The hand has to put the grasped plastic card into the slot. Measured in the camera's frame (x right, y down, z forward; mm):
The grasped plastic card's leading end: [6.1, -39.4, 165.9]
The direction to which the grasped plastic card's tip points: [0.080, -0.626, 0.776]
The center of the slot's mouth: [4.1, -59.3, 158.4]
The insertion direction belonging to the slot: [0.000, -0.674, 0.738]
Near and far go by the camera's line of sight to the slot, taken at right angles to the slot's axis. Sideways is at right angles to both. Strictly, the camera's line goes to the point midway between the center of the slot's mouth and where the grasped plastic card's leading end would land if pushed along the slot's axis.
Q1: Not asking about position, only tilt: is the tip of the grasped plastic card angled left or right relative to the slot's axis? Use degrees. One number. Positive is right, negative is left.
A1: 4

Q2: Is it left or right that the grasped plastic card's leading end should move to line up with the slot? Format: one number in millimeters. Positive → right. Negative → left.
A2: -0.6

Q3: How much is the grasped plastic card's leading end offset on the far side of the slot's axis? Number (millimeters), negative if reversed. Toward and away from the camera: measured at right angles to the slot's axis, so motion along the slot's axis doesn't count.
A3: 19.9

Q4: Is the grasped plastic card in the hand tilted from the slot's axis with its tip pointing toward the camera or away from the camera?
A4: Away
